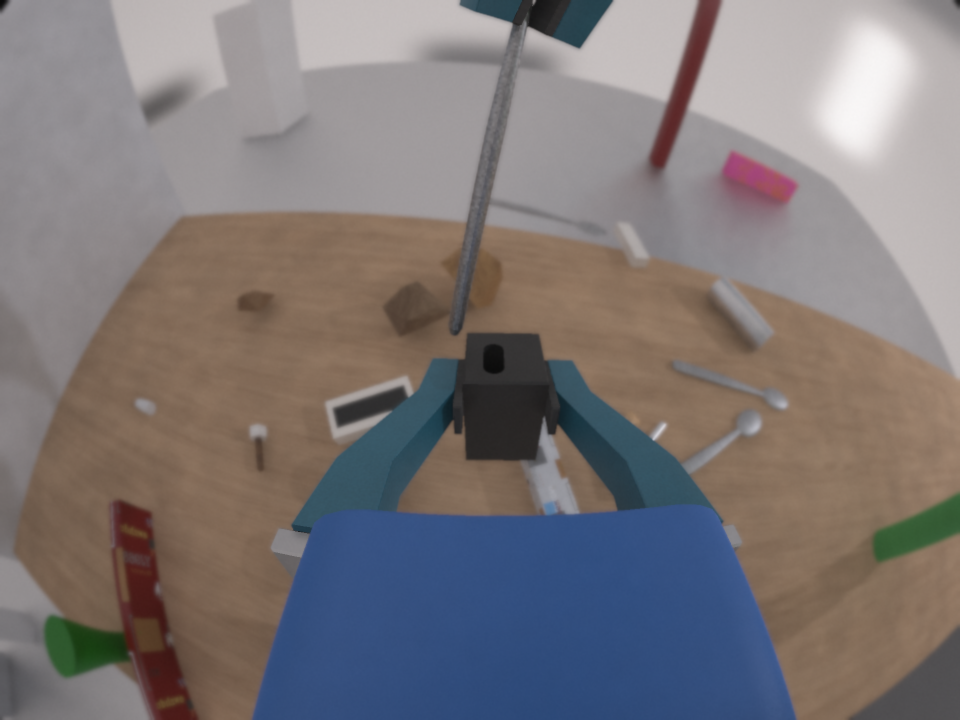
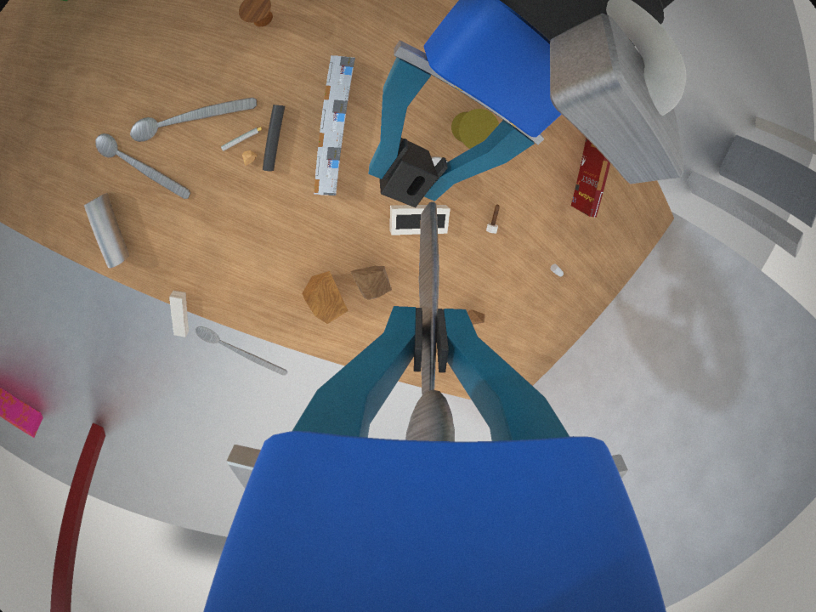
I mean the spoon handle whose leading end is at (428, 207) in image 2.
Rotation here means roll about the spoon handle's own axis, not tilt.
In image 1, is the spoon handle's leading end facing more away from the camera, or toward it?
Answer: away
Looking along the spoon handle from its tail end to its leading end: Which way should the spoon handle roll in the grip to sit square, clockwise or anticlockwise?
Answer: anticlockwise
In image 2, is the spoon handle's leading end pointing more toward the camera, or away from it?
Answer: away
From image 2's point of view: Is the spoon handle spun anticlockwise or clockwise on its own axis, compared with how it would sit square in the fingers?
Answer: clockwise
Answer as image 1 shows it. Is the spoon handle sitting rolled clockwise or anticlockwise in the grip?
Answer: clockwise
